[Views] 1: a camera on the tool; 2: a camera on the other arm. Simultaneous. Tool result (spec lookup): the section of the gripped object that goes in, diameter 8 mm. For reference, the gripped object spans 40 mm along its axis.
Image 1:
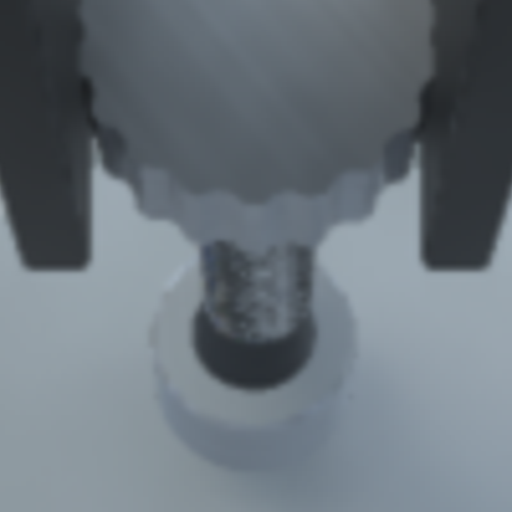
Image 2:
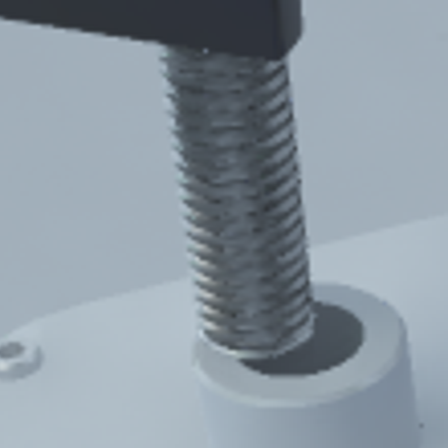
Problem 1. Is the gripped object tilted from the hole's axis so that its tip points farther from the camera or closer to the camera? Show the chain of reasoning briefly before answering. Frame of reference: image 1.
Tip at (257, 291)
30 mm back along its center line: (257, 114)
If it were straight, that would be at (258, 83)
The difference has a component of 30.2 px closer to the camera
At about 15.53 px/mm, that's 30.2 / 15.53 = 1.9 mm
Its upper end leans asin(1.9 / 30) = 4° that way, so its tip points farther from the camera
So: farther
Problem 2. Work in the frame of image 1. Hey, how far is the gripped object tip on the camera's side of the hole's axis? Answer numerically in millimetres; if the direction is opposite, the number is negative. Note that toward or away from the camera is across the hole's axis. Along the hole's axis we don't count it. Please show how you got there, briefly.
Image 1: tip at (257, 291), hole at (254, 332)
Image 2: tip at (257, 327), hole at (298, 338)
Let g be the gap along the axis, d the offset away from image 1's camera, and s the offset to the right in image 1
s ≈ 0.2 mm
In image 1 it looks 2.9 mm out along the axis: 0.38 g + 0.93 d = 2.9
In image 2 it looks 1.1 mm out along the axis: 0.82 g + 0.25 d + 0.52 s = 1.1
Solving: g = 0.3 mm, d = 3.0 mm
So: -3.0
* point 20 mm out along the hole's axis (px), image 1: (254, 209)
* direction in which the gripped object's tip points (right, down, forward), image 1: [0.00, 0.31, 0.95]
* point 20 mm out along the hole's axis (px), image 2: (251, 79)
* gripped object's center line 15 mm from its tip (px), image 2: (233, 139)
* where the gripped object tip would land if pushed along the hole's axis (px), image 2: (258, 332)
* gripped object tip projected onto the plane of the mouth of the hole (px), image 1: (257, 293)
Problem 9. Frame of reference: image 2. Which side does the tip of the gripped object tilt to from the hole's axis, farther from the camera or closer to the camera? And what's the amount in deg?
farther, 2°
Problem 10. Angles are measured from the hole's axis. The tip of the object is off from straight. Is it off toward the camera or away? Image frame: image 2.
away
